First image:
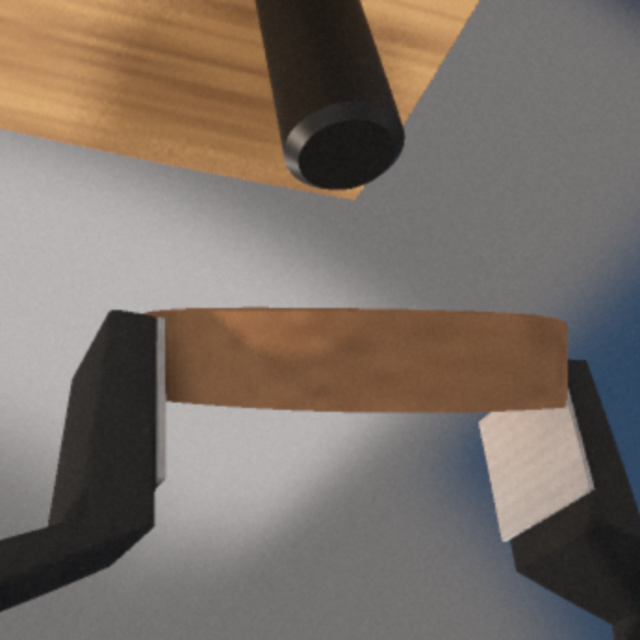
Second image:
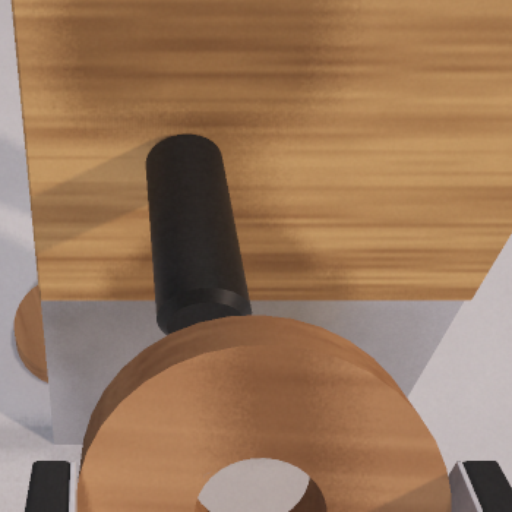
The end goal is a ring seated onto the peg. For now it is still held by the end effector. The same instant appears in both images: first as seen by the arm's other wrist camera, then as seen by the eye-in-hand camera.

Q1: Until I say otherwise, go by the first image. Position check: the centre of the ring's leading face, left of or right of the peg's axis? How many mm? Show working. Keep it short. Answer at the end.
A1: Leading end at (352, 328), peg at (347, 156)
Gap along the axis ≈ 26.5 mm
Pushed straight on, it lands at (318, 164)
Its miss has a component of 29.5 px left
Scale that way ≈ 7.54 px/mm
Offset = 29.5 / 7.54 = 3.9 mm
Answer: left, 3.9 mm

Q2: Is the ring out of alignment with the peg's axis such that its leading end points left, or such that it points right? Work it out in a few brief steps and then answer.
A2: Leading end at (352, 328)
10 mm back along its center line: (348, 415)
If it were straight, that would be at (367, 403)
The difference has a component of 22.4 px left
At about 9.22 px/mm, that's 22.4 / 9.22 = 2.4 mm
Its back end leans asin(2.4 / 10) = 14° that way, so its leading end points right
Answer: right

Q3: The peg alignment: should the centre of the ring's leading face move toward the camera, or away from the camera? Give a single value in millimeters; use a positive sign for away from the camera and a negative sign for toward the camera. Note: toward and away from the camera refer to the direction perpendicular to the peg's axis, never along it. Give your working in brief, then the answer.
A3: The first image: leading end at (352, 328), peg at (347, 156)
The second image: leading end at (249, 472), peg at (205, 325)
Let g be the gap along the axis, d the offset away from the first image's camera, and s the offset to the right in the first image
s ≈ -3.9 mm
In the first image it looks 19.3 mm out along the axis: 0.73 g + 0.69 d + 0.02 s = 19.3
In the second image it looks 20.9 mm out along the axis: 0.83 g - 0.51 d + 0.23 s = 20.9
Solving: g = 26.4 mm, d = 0.2 mm
Answer: -0.2

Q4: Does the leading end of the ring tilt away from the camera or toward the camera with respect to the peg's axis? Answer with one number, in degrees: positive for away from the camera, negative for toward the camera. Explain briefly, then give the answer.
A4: If it were straight, the ring would be seen about 57° from end-on
It's seen about 86° from end-on
Its back end leans 86 - 57 = 29° away from the camera, so its leading end points toward the camera
Answer: -29
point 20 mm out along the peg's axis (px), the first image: (376, 275)
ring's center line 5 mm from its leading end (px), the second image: (255, 495)
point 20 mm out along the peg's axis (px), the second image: (219, 436)
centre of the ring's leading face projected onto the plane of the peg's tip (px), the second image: (225, 317)
